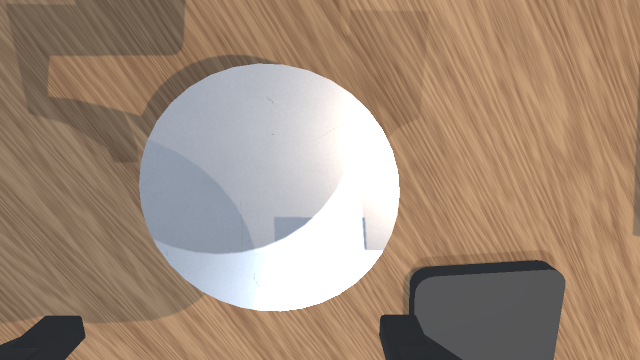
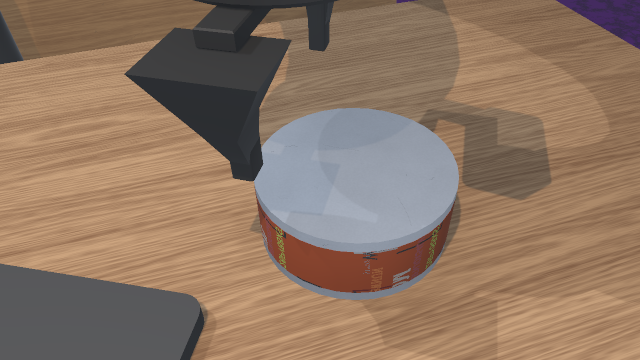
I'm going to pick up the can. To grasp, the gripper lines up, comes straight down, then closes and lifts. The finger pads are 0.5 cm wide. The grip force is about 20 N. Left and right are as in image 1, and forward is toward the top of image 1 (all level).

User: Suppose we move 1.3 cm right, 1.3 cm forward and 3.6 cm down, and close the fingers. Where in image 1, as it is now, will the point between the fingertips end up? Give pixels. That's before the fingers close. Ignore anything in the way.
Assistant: [287, 231]

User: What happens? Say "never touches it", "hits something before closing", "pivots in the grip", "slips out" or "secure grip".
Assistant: hits something before closing

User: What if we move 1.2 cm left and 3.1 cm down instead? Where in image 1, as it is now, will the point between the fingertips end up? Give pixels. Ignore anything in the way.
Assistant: [220, 268]
